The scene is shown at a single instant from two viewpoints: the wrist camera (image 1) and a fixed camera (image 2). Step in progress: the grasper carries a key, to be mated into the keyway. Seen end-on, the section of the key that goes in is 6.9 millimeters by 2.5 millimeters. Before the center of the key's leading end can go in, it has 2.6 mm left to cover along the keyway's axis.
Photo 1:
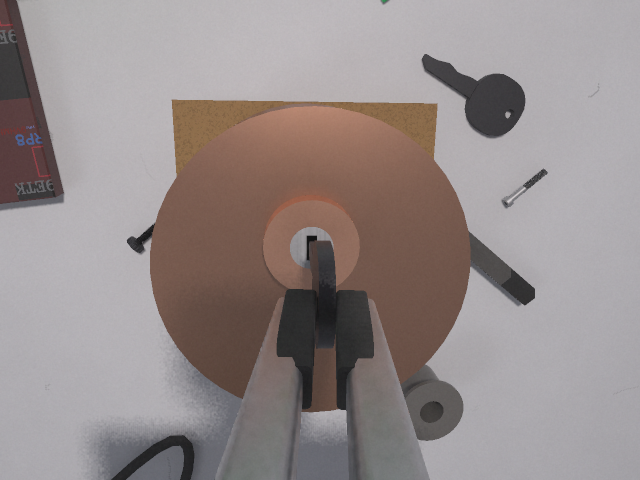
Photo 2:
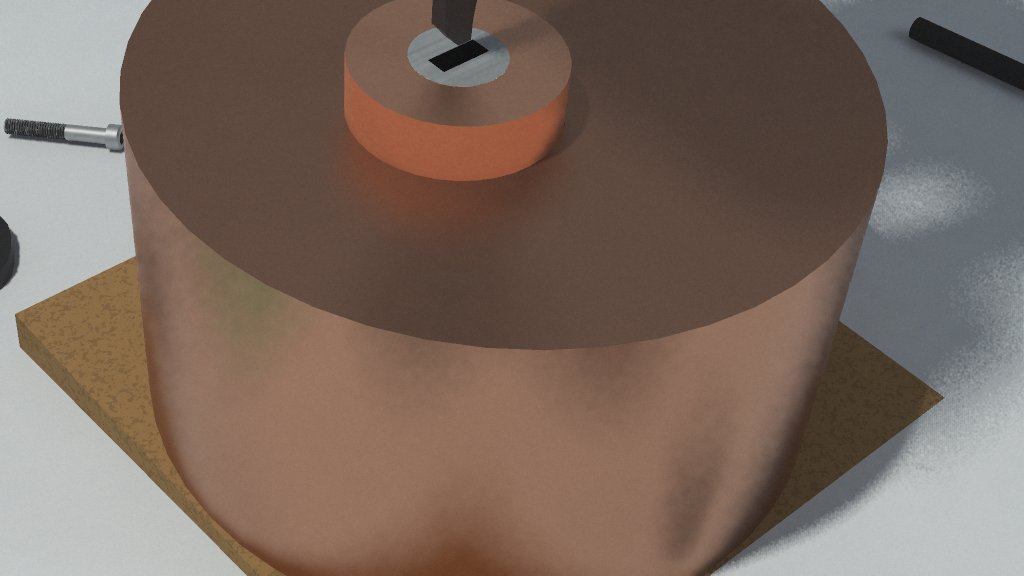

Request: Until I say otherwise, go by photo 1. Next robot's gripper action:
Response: It's lined up and straight, so push it straight in.

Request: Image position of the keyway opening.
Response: [311, 248]

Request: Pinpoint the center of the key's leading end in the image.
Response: [313, 250]

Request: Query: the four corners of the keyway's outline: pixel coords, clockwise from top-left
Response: [306, 235], [317, 235], [316, 260], [306, 260]

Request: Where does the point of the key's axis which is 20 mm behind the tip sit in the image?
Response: [317, 271]

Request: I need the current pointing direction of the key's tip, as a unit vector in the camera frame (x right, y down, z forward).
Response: [-0.08, -0.27, 0.96]

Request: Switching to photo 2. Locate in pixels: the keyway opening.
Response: [458, 55]

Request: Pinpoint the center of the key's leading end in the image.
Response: [458, 38]

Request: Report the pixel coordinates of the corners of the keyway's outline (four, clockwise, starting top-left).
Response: [427, 60], [473, 39], [489, 51], [443, 72]

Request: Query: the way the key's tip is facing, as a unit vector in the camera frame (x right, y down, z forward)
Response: [-0.06, 0.72, 0.69]

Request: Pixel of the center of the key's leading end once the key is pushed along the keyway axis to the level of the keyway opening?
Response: [457, 54]

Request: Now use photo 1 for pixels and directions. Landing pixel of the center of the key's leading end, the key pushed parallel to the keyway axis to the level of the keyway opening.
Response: [312, 247]
